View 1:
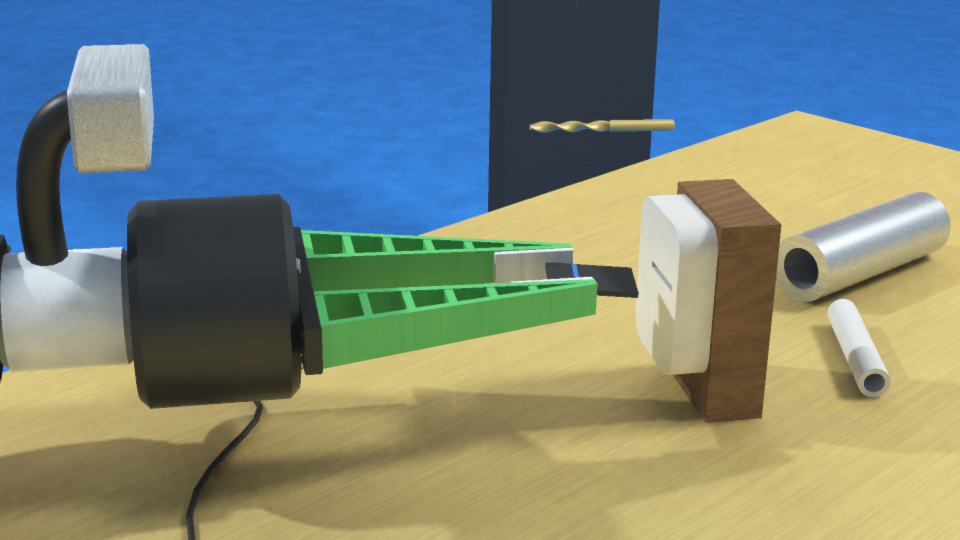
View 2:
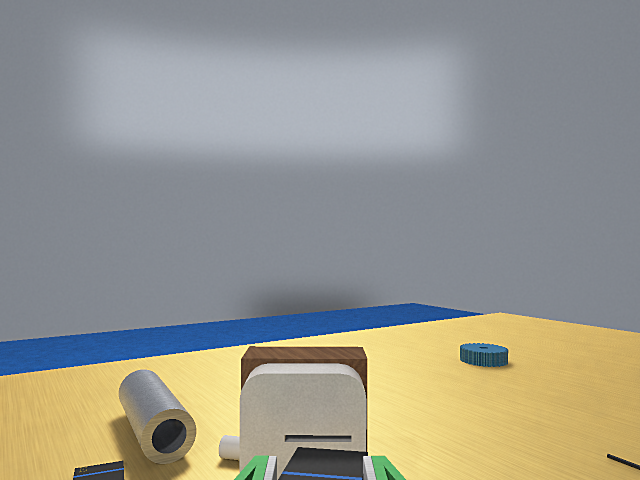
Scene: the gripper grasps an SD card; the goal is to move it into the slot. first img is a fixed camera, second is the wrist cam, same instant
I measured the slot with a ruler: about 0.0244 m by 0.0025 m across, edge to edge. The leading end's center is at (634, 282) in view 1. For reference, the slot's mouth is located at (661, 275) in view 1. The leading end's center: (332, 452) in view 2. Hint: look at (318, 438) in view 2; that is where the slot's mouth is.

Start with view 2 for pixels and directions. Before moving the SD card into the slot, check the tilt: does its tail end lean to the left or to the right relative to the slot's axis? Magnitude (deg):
10° left

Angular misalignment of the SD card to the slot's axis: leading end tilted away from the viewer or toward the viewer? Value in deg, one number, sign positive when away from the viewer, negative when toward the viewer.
4
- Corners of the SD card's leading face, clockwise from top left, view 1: (631, 267), (639, 292), (638, 298), (630, 272)
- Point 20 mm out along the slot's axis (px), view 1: (609, 279)
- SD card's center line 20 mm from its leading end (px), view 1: (580, 279)
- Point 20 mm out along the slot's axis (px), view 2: (317, 464)
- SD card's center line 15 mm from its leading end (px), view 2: (325, 470)
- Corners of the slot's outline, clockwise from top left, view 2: (284, 435), (351, 435), (351, 442), (284, 441)
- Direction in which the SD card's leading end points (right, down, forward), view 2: [0.17, 0.06, 0.98]
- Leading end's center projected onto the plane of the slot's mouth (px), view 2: (331, 438)
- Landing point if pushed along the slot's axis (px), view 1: (665, 280)

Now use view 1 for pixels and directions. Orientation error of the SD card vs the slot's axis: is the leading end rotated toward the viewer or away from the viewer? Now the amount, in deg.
8° toward
